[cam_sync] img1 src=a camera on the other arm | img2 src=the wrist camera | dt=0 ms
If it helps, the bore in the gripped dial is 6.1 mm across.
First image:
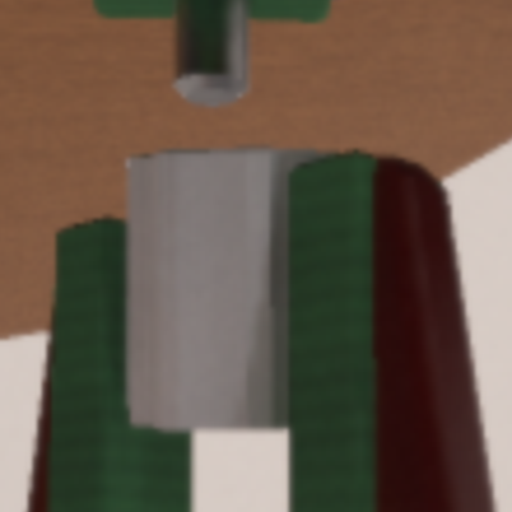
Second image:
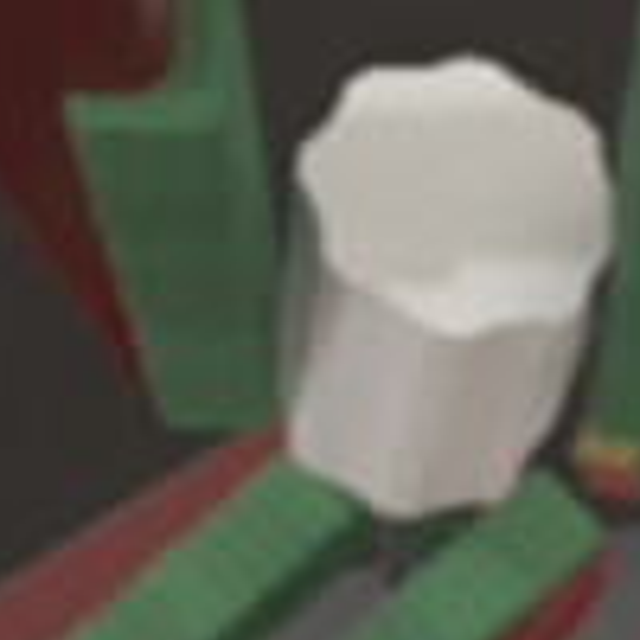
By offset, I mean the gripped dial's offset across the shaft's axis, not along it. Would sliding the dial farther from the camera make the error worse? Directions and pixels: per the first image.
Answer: Yes
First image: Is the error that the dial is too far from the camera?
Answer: Yes
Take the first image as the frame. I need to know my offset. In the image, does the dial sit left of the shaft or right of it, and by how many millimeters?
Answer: Right of it, 2.4 mm
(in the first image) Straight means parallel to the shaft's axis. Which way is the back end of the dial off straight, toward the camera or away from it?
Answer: Away from the camera, by 12°.
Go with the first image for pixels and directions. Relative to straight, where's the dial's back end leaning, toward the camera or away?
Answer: It's leaning away from the camera.
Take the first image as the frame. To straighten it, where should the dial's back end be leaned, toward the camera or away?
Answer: It should be leaned toward the camera.
